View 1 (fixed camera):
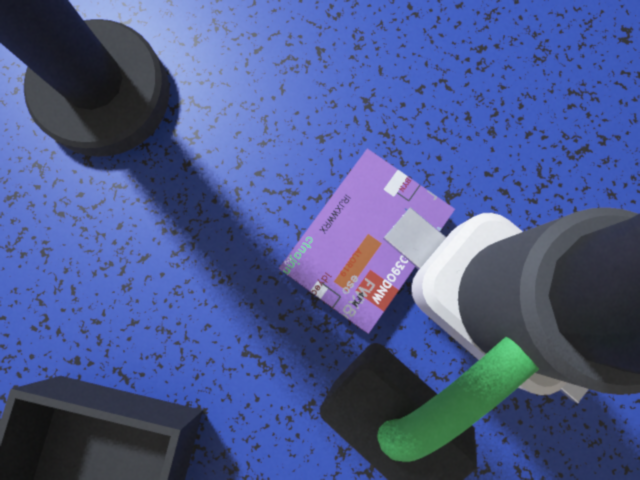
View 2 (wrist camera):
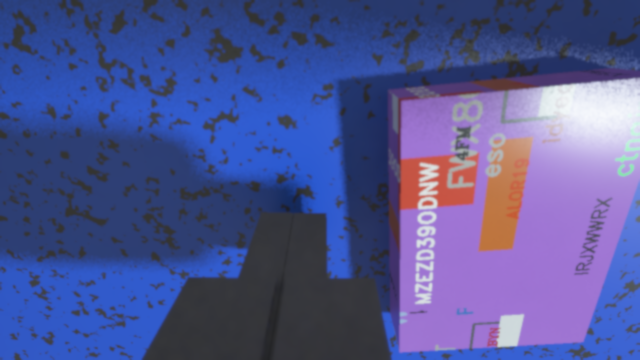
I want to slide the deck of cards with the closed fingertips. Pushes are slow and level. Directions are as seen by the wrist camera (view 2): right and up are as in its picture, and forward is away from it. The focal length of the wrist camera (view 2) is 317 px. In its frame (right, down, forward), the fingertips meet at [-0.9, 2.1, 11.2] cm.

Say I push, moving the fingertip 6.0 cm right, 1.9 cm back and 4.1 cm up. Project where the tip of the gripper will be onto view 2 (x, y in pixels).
[494, 110]

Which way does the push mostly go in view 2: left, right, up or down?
right

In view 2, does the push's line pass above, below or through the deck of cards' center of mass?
Above it

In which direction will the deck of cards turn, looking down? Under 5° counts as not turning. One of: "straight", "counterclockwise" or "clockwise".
clockwise

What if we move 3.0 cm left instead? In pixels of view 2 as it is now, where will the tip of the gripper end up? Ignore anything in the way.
[210, 239]

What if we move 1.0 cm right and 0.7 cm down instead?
[323, 260]
